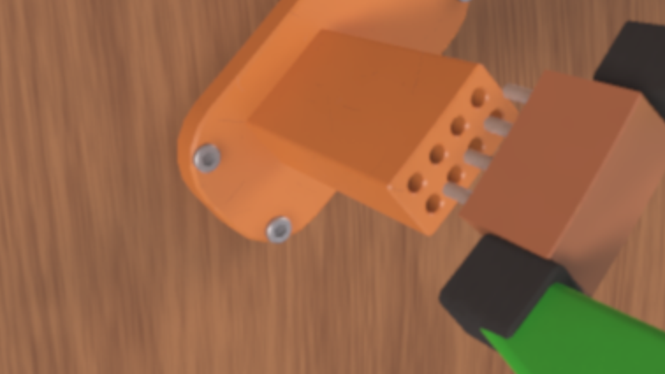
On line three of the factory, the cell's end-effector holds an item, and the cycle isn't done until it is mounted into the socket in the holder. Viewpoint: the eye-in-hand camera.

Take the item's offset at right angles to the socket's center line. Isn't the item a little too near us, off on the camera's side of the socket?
Yes
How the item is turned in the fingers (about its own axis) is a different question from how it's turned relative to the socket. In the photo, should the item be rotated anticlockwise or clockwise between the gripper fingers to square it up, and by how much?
It should be rotated 7° clockwise between the fingers.
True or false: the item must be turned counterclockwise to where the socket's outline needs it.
False
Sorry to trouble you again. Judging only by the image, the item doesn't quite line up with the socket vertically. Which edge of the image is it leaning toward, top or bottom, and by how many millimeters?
Top, 1.7 mm
